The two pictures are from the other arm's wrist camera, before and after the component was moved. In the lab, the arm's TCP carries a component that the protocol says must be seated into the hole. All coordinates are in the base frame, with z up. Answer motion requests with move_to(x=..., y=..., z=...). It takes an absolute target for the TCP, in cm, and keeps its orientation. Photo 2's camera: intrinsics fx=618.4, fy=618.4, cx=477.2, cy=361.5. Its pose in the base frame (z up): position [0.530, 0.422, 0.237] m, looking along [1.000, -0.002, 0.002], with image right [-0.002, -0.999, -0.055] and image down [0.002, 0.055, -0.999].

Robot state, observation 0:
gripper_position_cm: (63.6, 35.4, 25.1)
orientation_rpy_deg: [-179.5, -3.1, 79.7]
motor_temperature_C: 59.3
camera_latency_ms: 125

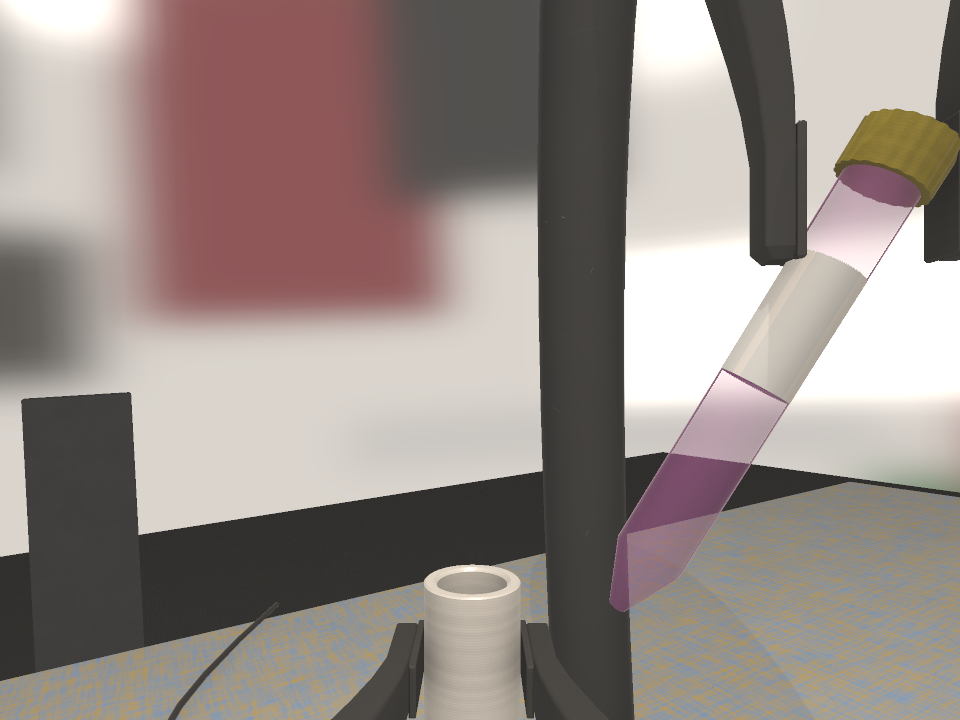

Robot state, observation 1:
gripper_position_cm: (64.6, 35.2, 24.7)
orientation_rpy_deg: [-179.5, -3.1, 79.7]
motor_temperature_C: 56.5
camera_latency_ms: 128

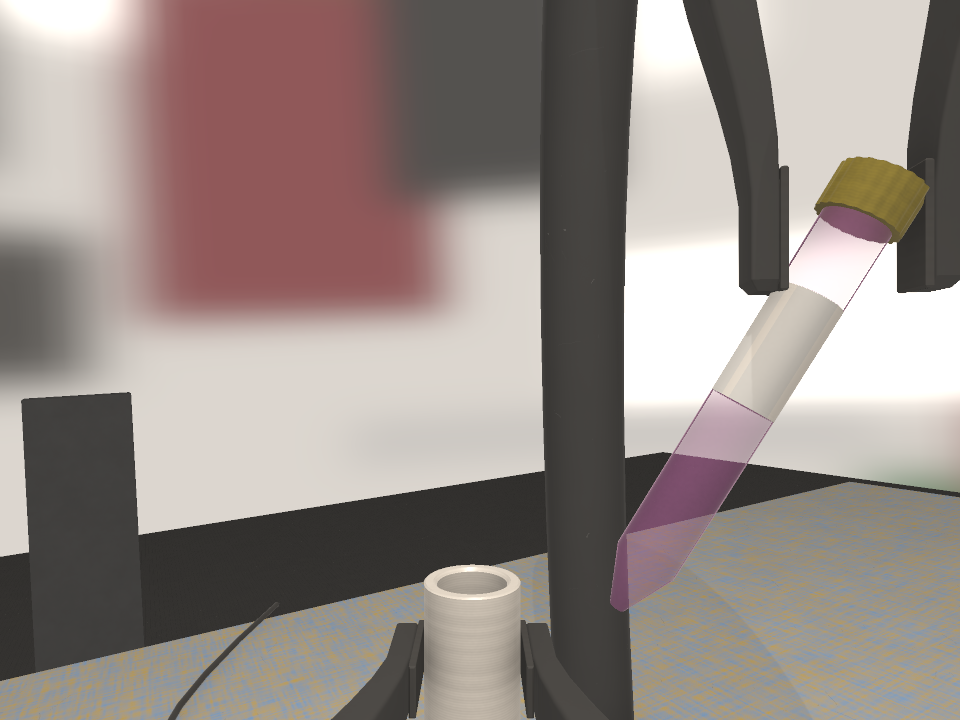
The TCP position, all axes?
(64.6, 35.2, 24.7)

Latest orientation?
[-179.5, -3.1, 79.7]

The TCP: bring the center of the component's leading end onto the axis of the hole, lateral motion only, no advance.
move_to(x=66.4, y=38.1, z=24.9)
